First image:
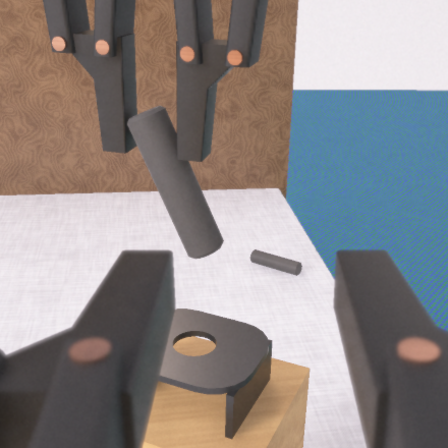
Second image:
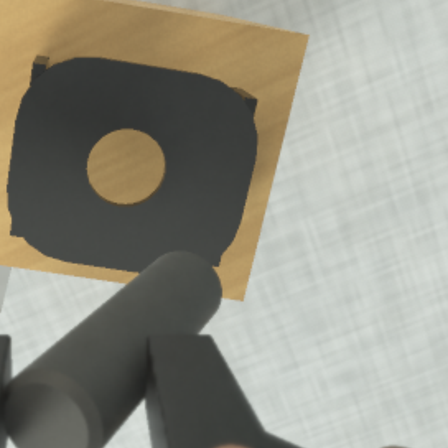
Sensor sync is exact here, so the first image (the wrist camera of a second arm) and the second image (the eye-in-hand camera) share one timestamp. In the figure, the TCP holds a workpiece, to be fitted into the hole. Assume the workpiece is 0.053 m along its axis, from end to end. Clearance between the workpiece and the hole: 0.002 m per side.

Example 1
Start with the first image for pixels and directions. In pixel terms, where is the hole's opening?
[194, 343]

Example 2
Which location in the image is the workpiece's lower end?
[207, 251]

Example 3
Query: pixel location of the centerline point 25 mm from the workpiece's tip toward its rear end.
[178, 188]

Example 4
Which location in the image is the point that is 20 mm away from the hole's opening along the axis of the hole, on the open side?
[194, 299]

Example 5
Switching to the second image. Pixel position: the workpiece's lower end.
[185, 286]

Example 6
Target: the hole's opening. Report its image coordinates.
[126, 168]

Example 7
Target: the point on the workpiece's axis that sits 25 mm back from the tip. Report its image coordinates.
[133, 339]

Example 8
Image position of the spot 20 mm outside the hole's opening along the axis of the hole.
[131, 190]

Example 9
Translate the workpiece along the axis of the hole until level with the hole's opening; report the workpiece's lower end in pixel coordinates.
[160, 214]

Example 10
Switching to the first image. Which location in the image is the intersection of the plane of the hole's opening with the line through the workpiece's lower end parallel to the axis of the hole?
[205, 361]

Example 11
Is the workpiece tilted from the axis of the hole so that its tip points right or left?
right

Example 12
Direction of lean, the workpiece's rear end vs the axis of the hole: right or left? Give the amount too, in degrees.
24° left

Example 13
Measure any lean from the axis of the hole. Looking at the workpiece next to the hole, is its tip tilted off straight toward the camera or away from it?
Its tip is tilted off toward the camera.

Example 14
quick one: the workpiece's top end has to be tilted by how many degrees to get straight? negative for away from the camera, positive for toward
+9°

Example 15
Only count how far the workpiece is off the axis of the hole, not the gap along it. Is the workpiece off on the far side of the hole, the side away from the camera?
No

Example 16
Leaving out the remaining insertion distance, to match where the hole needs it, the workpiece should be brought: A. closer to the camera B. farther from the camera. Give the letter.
B
